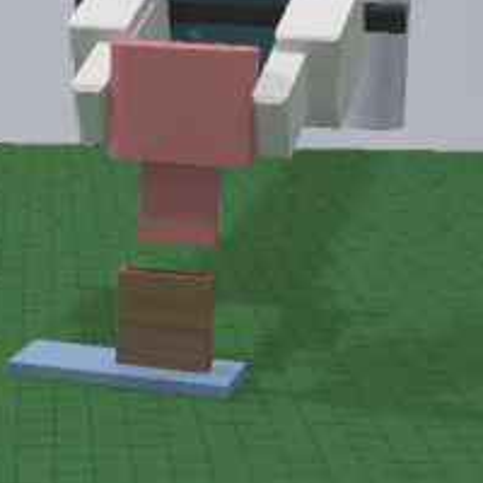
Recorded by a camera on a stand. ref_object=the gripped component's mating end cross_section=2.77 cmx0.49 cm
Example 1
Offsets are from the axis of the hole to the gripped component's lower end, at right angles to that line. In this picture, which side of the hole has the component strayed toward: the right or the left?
It has strayed toward the right.
